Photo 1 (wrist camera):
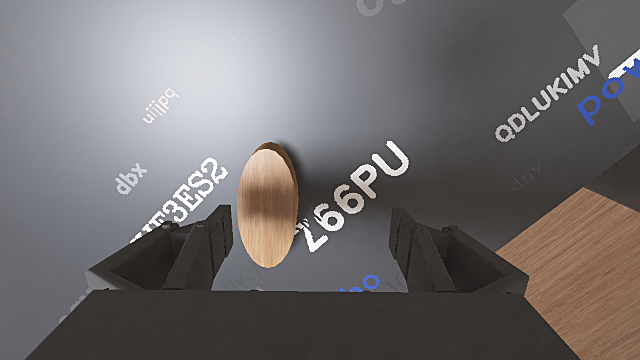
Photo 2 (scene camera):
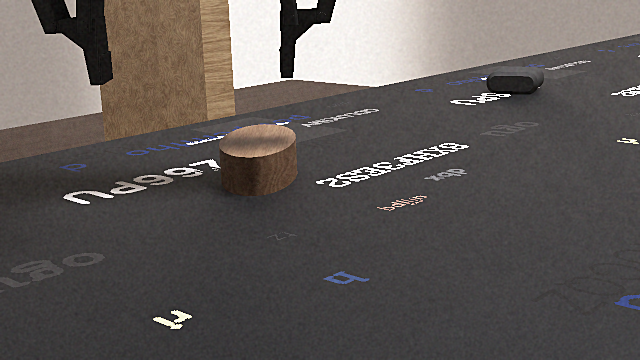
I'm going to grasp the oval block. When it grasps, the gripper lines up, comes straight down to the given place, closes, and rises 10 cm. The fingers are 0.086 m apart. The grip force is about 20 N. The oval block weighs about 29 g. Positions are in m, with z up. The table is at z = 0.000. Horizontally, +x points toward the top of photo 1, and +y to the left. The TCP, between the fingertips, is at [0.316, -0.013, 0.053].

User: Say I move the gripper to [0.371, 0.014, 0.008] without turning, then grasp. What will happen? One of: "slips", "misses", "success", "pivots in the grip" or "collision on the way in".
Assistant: misses

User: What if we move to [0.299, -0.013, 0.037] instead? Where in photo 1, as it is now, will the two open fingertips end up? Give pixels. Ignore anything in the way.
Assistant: [241, 238] and [382, 240]

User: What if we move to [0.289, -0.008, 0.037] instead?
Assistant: [234, 252] and [373, 254]

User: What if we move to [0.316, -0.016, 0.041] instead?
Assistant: [243, 215] and [391, 217]

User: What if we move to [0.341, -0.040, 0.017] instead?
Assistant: [286, 162] and [424, 164]

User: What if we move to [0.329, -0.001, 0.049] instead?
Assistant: [208, 201] and [367, 204]

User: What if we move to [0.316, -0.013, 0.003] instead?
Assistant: [249, 191] and [374, 193]
